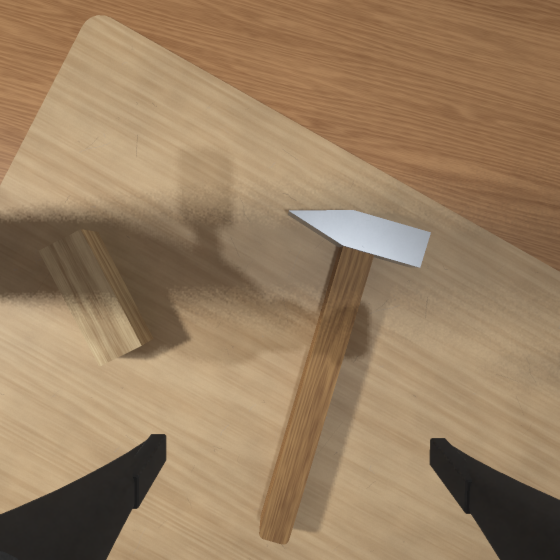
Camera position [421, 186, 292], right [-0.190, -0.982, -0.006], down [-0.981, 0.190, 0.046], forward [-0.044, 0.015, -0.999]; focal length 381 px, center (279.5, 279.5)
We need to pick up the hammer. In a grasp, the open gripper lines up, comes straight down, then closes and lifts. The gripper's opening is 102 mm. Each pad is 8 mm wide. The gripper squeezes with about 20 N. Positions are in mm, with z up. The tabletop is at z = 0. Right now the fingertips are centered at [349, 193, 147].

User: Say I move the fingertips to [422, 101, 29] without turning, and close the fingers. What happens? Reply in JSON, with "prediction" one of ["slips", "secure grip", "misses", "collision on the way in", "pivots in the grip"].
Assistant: {"prediction": "misses"}

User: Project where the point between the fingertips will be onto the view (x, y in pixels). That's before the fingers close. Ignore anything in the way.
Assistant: [403, 237]

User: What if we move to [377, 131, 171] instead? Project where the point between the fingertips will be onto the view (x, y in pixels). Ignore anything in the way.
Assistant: [474, 364]

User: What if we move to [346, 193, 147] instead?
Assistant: [299, 455]

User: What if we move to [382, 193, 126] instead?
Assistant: [281, 352]
